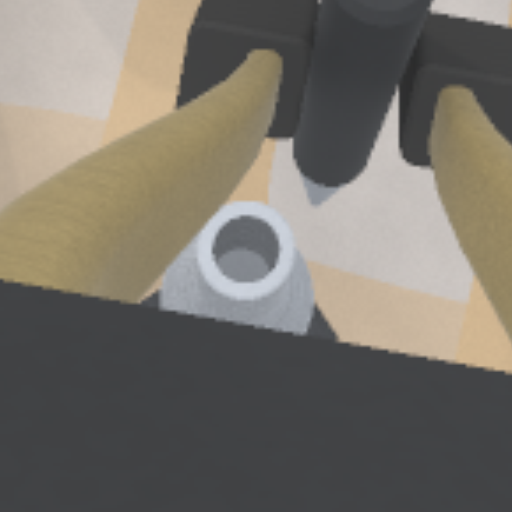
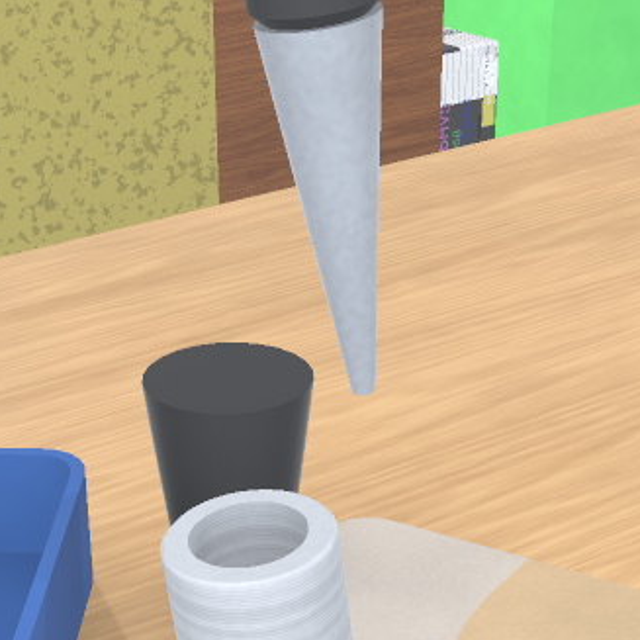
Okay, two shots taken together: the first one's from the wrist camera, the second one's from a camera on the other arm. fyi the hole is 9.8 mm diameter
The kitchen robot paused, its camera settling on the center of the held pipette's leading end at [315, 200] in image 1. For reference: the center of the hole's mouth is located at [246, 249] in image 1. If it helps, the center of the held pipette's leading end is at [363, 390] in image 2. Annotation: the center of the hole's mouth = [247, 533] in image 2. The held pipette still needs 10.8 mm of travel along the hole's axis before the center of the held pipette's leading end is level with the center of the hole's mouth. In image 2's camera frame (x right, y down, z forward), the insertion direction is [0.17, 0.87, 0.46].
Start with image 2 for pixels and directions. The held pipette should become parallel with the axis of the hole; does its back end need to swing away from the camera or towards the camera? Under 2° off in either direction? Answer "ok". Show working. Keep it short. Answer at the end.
Tip at [363, 390]
20 mm back along its center line: [332, 140]
If it were straight, that would be at [334, 141]
The difference has a component of 1.4 px away from the camera
At about 4.49 px/mm, that's 1.4 / 4.49 = 0.3 mm
Its back end leans asin(0.3 / 20) = 1° that way, so its tip points towards the camera
So: ok
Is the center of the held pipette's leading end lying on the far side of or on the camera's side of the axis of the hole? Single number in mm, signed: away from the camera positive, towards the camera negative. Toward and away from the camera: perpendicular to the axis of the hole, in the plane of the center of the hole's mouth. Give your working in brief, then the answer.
Tip at [363, 390], hole at [247, 533]
Gap along the axis ≈ 10.8 mm
Pushed straight in, it lands at [377, 509]
Its miss has a component of 7.4 px away from the camera
Scale that way ≈ 6.59 px/mm
Offset = 7.4 / 6.59 = 1.1 mm
So: 1.1
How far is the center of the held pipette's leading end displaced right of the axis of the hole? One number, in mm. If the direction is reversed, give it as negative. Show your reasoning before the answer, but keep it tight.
Tip at [363, 390], hole at [247, 533]
Gap along the axis ≈ 10.8 mm
Pushed straight in, it lands at [377, 509]
Its miss has a component of 131.7 px right
Scale that way ≈ 12.57 px/mm
Offset = 131.7 / 12.57 = 10.5 mm
So: 10.5
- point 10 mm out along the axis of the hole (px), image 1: [248, 236]
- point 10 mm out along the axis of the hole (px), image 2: [230, 424]
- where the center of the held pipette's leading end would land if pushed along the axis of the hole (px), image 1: [310, 215]
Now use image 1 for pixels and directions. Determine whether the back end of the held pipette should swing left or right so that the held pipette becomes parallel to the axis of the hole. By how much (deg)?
right, 1°
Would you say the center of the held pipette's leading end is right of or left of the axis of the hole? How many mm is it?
right, 9.2 mm
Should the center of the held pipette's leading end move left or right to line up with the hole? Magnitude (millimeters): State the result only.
left, 9.2 mm
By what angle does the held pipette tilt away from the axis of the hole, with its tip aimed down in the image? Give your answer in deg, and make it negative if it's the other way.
1
